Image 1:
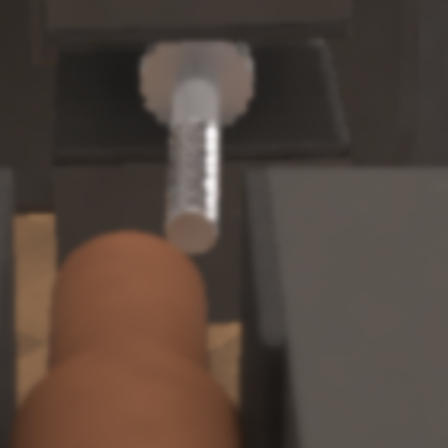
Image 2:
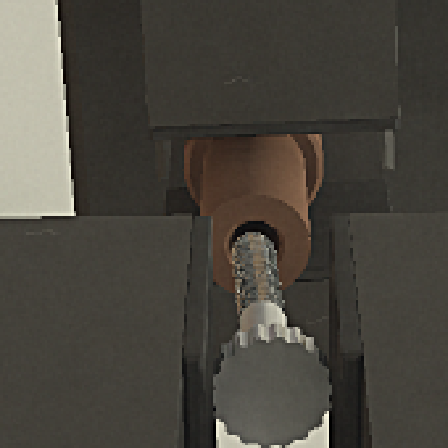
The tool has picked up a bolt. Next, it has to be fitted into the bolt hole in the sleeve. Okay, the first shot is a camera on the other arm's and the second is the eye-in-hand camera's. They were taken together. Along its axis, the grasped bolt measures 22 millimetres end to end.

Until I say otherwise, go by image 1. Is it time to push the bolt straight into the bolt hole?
No. Swing the bolt's rear end 2° to the left and 3° further from the camera, pivoting on its tip. Move the bolt 3.5 mm to the left. Then push it straight in.
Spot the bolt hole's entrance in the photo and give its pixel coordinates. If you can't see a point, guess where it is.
(128, 302)
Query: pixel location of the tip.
(191, 231)
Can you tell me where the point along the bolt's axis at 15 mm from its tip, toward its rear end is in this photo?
(195, 117)
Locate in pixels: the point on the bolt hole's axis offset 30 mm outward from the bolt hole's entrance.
(128, 88)
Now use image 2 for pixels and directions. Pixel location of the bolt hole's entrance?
(254, 246)
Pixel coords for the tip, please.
(252, 251)
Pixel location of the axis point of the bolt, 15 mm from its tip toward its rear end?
(265, 343)
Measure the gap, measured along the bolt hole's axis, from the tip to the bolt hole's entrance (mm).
8.7
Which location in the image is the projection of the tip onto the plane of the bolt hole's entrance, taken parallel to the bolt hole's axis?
(252, 201)
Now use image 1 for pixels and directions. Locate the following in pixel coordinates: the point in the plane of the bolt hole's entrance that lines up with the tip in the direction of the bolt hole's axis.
(195, 302)
